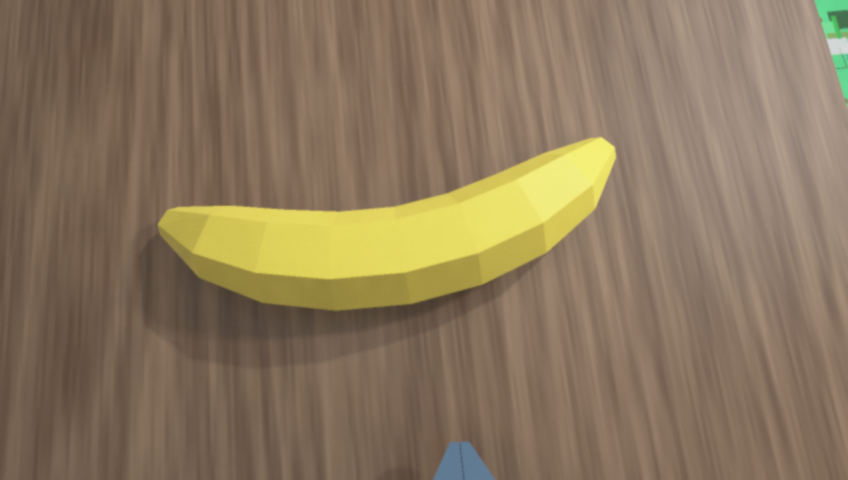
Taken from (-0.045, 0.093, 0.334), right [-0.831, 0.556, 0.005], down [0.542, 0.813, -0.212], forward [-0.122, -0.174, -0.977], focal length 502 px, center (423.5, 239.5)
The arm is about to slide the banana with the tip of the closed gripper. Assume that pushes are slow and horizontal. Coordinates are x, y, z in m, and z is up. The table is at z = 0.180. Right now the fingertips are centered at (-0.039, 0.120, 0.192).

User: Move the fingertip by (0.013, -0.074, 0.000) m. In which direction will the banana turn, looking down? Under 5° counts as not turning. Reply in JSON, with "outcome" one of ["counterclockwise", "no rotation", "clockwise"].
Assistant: {"outcome": "clockwise"}
